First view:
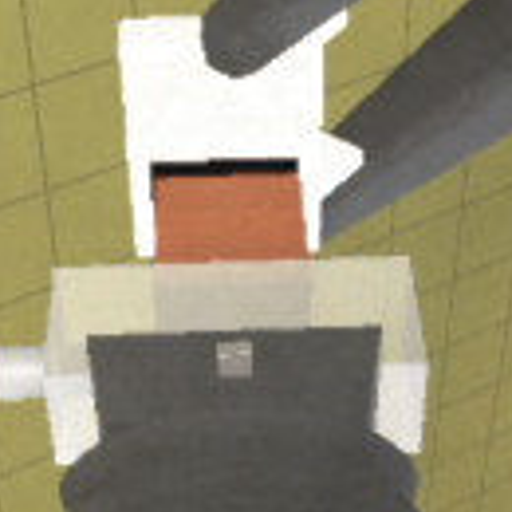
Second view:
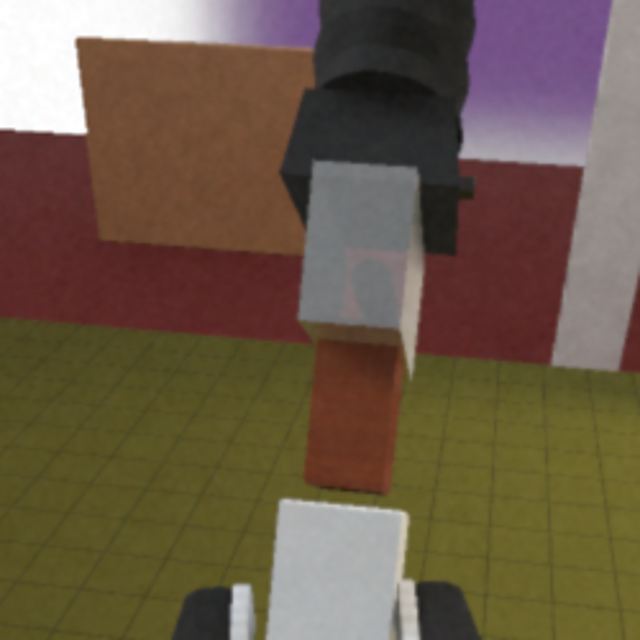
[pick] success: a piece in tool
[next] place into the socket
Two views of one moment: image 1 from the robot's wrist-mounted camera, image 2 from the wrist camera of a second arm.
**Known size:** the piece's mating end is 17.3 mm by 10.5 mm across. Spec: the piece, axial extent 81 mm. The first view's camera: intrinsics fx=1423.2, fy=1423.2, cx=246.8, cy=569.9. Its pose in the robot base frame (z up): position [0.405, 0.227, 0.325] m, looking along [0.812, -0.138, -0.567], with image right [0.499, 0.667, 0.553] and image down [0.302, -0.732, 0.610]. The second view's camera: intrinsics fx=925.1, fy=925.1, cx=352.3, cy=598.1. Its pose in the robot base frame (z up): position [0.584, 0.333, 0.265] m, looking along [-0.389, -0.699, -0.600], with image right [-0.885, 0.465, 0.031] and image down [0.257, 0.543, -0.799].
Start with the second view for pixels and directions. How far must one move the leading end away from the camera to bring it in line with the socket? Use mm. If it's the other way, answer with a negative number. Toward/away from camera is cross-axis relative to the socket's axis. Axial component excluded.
0

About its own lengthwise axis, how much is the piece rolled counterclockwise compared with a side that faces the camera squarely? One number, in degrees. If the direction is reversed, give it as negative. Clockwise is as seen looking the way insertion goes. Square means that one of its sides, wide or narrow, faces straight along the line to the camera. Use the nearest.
-6.0

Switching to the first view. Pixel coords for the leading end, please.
(229, 212)

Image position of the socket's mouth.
(225, 200)

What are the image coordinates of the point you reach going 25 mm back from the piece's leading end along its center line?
(234, 342)

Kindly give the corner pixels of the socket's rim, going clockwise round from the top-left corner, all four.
(147, 160), (301, 155), (300, 238), (153, 242)

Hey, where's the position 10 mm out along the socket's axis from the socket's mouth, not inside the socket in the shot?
(227, 248)

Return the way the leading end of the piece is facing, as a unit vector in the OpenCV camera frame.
[-0.03, -0.74, 0.68]

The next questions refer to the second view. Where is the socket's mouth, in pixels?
(349, 506)

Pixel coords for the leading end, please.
(349, 490)

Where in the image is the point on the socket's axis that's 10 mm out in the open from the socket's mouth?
(356, 435)

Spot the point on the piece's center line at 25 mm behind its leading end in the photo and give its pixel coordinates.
(367, 308)

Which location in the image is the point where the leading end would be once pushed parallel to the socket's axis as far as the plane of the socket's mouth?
(347, 506)

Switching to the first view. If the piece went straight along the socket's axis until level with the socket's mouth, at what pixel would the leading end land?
(229, 201)
